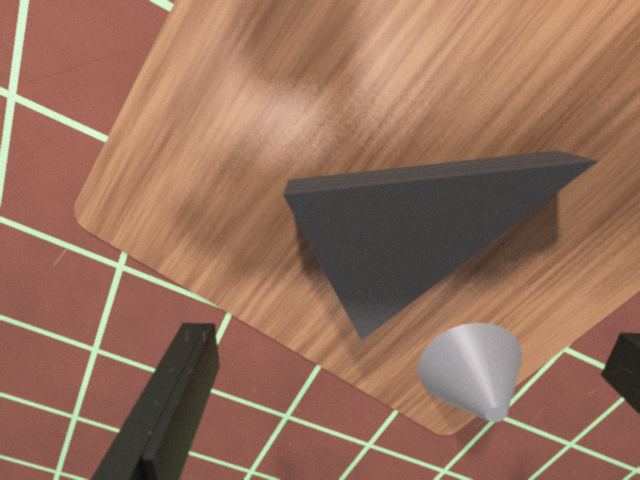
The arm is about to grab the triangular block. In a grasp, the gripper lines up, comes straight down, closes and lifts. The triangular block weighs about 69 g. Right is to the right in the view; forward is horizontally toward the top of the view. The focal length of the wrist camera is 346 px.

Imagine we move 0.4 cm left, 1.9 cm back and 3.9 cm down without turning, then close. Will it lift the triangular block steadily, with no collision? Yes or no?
No

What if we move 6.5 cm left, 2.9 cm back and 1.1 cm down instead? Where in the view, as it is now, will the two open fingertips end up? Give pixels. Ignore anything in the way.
(41, 391) and (362, 398)

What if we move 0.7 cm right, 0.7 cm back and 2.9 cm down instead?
(260, 306) and (559, 313)

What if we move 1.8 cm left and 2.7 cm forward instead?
(130, 256) and (571, 268)
